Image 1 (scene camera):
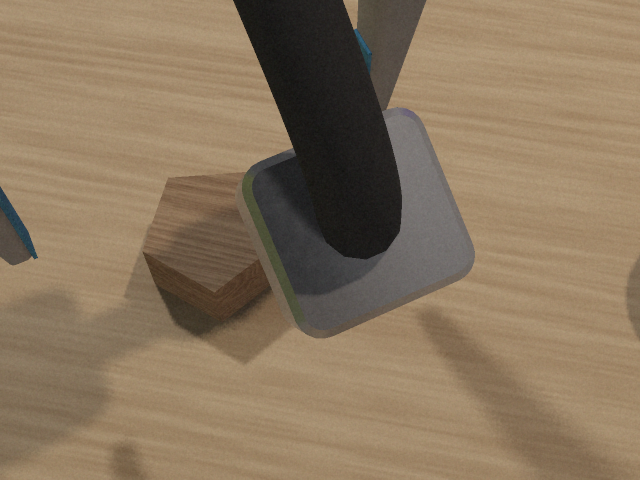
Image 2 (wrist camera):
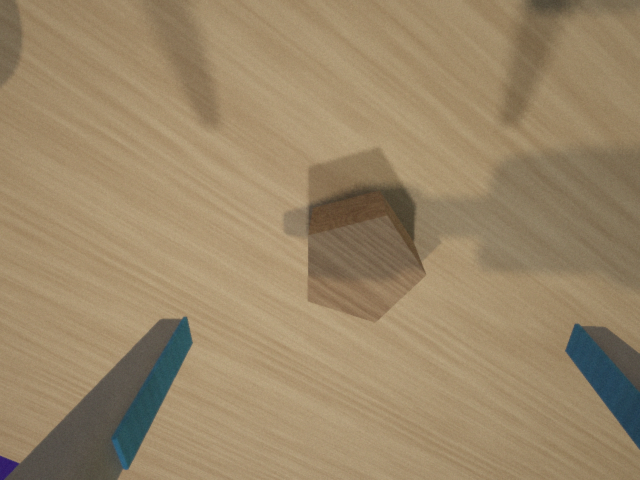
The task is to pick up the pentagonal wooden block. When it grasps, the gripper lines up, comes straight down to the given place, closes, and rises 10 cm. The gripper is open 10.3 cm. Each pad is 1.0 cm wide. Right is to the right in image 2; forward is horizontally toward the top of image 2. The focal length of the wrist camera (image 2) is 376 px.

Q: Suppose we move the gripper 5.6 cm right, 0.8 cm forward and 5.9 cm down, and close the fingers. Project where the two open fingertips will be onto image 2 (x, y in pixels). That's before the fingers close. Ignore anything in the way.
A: (374, 222) and (639, 223)

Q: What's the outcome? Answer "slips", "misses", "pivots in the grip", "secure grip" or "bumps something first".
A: bumps something first
